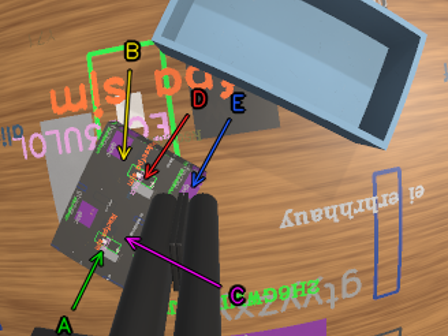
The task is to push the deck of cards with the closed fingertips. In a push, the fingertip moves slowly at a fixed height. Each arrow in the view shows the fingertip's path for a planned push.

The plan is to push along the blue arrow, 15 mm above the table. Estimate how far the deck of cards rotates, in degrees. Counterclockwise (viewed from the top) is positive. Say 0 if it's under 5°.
-11
